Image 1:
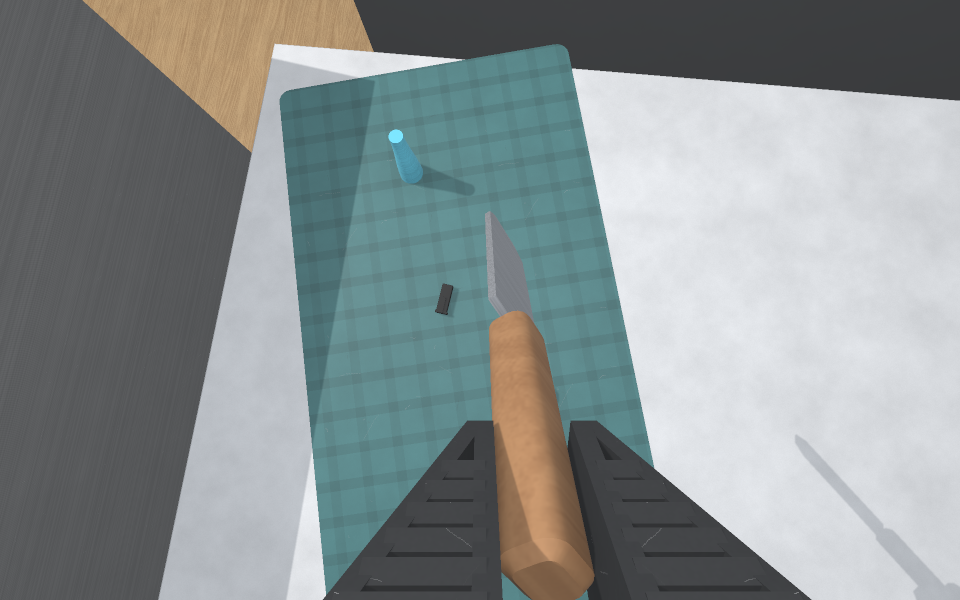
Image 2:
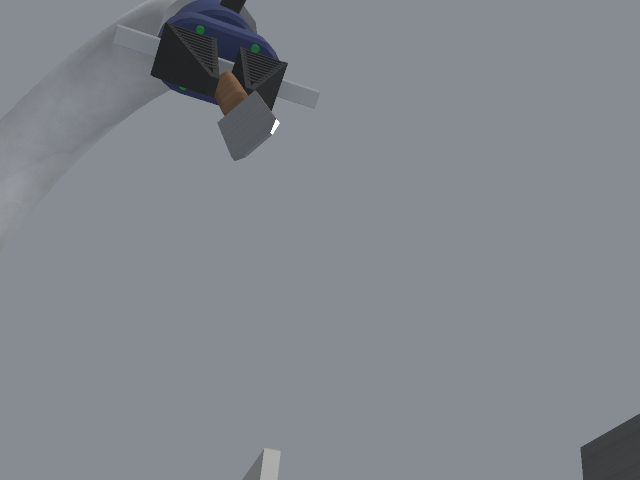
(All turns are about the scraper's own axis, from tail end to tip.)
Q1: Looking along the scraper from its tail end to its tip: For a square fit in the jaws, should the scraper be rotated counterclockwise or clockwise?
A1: clockwise
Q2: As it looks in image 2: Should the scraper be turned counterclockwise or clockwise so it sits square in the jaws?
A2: counterclockwise
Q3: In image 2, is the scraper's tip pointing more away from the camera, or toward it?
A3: toward
